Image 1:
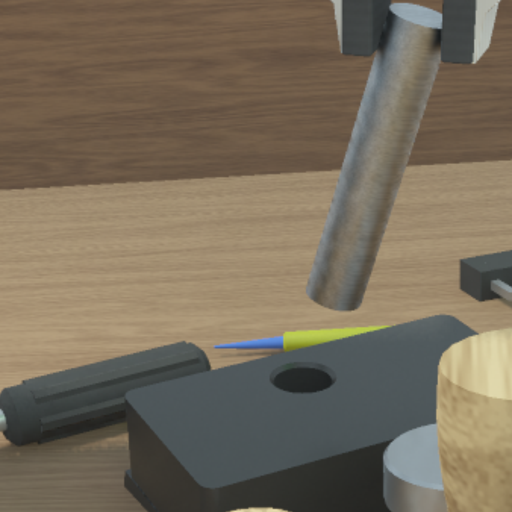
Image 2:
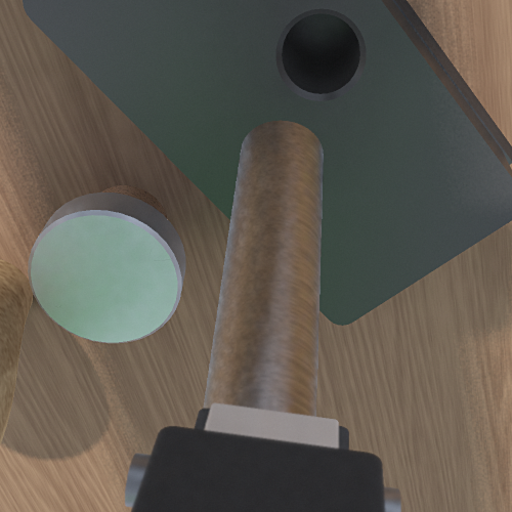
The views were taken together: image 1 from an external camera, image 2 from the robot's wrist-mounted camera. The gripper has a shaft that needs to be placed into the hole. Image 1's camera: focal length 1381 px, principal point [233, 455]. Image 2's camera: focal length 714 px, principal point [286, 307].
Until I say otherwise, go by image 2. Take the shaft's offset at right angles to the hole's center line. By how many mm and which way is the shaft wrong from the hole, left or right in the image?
6.3 mm left
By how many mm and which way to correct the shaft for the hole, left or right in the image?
6.3 mm right
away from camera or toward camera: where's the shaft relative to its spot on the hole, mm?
away from camera, 11.4 mm
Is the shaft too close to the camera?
No.
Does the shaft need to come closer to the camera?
Yes.
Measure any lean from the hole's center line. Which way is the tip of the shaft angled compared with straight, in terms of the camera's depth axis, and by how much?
Toward the camera, 15.4°
